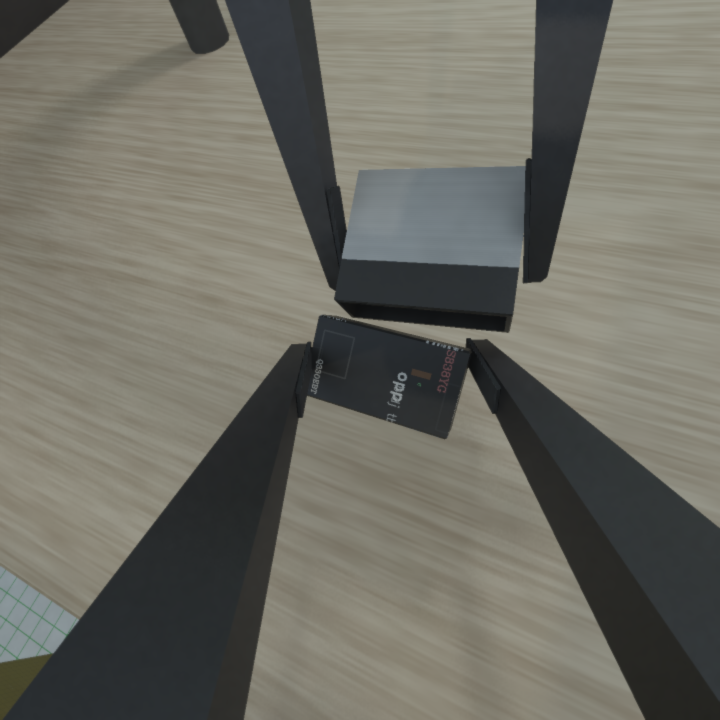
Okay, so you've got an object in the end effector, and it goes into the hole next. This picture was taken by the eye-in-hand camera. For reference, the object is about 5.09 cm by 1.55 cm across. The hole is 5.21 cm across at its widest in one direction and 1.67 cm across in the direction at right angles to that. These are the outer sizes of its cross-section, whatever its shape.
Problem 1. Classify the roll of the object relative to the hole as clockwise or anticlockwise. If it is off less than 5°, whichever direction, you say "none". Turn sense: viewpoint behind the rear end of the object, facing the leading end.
none
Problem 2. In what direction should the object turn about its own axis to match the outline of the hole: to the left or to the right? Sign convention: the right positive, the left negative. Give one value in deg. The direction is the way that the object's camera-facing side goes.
-2
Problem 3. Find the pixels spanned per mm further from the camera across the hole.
0.8
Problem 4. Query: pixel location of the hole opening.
[421, 316]
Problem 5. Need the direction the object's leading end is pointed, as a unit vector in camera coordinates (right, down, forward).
[0.22, -0.96, -0.15]
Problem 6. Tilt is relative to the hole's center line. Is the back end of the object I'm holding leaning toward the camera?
No.
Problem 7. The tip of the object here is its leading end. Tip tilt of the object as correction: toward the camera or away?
As correction, the tip should be tilted 16° away from the camera.
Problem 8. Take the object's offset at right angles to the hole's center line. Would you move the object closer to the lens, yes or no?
Yes
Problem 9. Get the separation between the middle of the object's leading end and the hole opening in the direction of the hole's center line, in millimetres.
5.3 mm
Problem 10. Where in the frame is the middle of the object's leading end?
[396, 331]
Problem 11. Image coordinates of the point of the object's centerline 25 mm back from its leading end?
[378, 401]
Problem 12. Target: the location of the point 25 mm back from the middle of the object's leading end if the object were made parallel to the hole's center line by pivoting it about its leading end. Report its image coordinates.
[383, 404]
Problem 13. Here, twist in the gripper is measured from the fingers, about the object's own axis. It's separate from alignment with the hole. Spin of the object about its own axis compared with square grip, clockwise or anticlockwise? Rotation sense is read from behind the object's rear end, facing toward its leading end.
anticlockwise
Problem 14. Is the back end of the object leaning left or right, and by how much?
Left, 5°
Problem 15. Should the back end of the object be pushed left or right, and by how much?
Right, 5°
